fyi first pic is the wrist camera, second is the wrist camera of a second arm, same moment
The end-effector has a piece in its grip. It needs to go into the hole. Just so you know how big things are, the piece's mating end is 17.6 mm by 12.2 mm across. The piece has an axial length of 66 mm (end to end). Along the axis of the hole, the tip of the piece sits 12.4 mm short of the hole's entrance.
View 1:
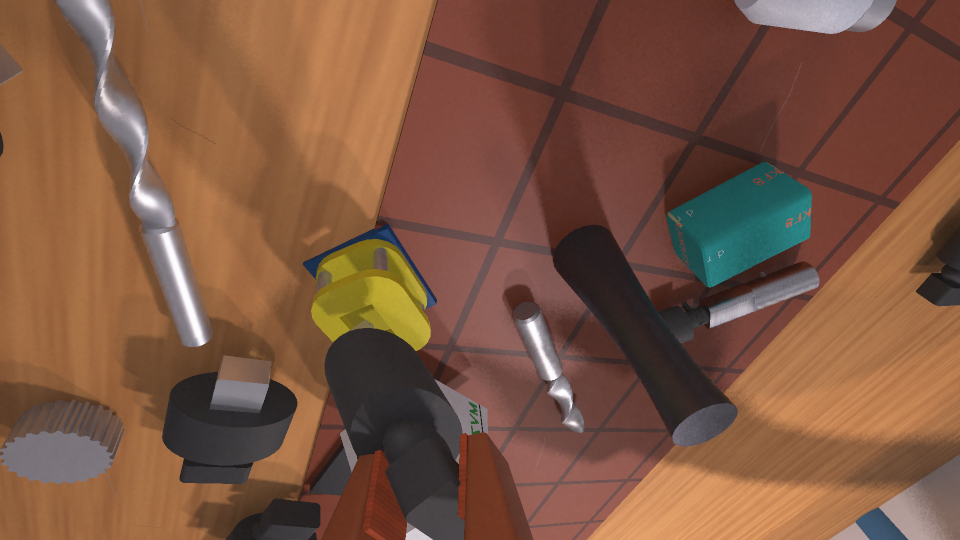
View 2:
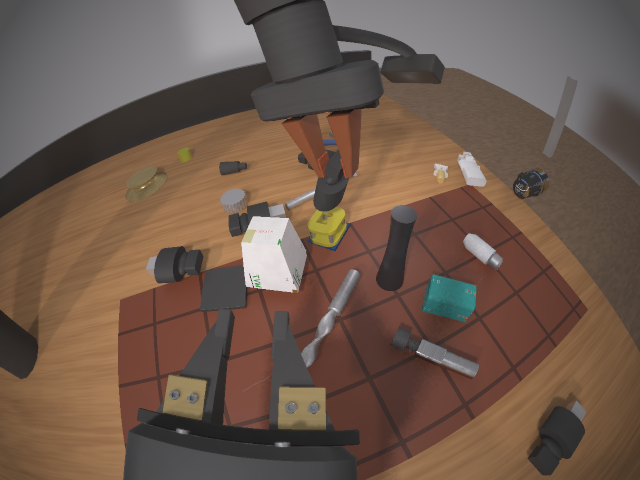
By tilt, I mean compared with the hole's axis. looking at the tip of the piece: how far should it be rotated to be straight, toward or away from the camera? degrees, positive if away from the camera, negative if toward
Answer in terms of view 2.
-13°
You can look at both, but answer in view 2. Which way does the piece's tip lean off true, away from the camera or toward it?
Away
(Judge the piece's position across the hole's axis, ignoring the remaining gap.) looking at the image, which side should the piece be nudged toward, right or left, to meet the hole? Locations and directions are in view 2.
left
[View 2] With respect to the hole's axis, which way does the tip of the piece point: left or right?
left
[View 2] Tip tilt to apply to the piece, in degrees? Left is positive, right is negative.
-16°
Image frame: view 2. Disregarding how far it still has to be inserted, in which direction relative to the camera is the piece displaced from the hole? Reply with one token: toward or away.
away
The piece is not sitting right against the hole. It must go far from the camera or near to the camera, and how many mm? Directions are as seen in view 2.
Near to the camera, by 3 mm.
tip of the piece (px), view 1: [363, 344]
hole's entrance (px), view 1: [368, 326]
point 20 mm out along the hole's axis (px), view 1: [367, 371]
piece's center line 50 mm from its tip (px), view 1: [424, 463]
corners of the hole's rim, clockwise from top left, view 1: [338, 317], [371, 304], [395, 335], [365, 347]
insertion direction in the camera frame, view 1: [-0.16, -0.64, 0.75]
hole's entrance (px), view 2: [324, 218]
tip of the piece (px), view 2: [325, 206]
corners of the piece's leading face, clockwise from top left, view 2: [324, 199], [334, 204], [327, 214], [317, 209]
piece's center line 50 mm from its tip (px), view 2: [335, 172]
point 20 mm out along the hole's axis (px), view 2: [322, 203]
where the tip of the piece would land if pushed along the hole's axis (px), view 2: [327, 215]
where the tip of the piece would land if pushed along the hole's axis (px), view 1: [363, 317]
